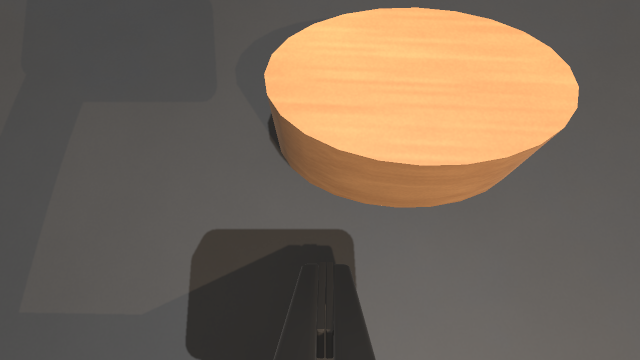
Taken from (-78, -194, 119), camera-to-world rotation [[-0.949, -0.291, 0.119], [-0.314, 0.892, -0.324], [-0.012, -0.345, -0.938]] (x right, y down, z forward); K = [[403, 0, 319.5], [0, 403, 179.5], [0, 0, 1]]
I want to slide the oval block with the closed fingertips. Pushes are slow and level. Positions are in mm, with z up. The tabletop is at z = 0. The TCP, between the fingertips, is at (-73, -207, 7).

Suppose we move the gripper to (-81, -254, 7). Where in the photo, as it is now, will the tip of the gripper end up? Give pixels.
(398, 134)

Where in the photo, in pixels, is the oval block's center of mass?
(406, 114)

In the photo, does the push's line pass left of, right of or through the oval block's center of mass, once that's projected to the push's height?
Through it

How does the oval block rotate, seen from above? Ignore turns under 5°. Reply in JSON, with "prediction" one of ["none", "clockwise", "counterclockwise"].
{"prediction": "none"}

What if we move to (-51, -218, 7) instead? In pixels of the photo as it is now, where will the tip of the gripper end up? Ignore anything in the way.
(262, 214)
